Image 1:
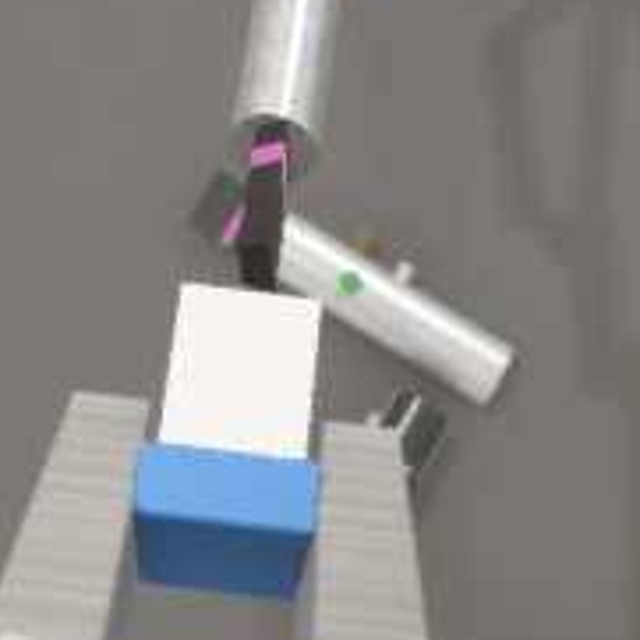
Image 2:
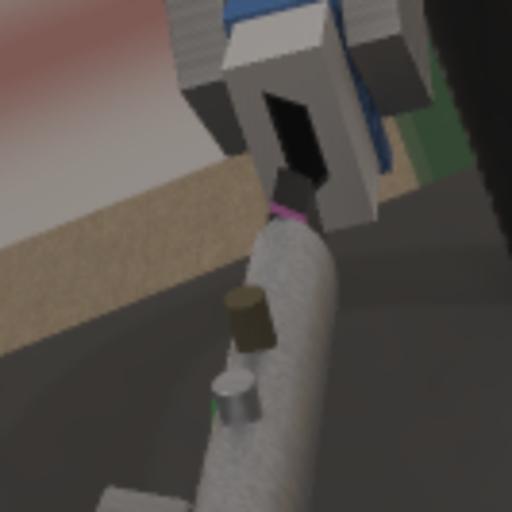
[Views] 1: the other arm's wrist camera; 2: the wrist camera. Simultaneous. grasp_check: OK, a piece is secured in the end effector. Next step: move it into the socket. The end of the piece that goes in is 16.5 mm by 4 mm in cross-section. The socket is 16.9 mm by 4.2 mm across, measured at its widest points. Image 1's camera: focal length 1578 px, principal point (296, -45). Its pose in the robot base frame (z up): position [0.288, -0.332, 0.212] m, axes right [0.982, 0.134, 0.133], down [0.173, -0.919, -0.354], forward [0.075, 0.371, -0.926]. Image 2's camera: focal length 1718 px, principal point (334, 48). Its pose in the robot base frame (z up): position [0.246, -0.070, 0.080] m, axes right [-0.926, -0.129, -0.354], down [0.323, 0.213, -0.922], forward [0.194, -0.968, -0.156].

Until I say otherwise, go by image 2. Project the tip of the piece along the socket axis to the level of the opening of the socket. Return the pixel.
(311, 177)
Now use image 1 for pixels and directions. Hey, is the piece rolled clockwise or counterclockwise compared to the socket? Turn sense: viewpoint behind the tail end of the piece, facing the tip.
Clockwise
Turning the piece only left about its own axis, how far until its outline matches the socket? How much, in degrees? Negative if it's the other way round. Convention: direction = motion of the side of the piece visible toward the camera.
-4.9
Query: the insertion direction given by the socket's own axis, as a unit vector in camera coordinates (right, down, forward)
[-0.10, 0.83, -0.55]
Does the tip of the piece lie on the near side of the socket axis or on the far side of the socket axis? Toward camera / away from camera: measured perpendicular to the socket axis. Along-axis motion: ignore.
Far side
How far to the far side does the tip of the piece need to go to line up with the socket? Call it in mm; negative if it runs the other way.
-5
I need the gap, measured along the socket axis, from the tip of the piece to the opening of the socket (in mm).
11
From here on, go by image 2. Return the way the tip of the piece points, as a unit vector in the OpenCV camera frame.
[0.08, -0.42, 0.90]
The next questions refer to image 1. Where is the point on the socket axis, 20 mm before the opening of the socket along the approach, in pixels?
(267, 177)
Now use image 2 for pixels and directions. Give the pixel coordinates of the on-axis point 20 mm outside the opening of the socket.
(289, 214)
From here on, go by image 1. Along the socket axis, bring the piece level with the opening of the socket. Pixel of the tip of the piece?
(244, 354)
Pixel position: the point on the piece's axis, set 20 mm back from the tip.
(278, 120)
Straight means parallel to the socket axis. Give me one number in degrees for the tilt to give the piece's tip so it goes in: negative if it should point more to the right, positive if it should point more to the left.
-1.7°
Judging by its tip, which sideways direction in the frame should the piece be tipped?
Right
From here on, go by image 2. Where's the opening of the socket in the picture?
(300, 146)
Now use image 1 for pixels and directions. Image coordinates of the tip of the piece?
(255, 267)
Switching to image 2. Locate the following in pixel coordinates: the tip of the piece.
(305, 213)
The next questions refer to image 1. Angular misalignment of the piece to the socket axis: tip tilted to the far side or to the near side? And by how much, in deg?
1.2 deg to the near side
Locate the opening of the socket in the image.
(246, 339)
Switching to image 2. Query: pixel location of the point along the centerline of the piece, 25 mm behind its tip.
(287, 315)
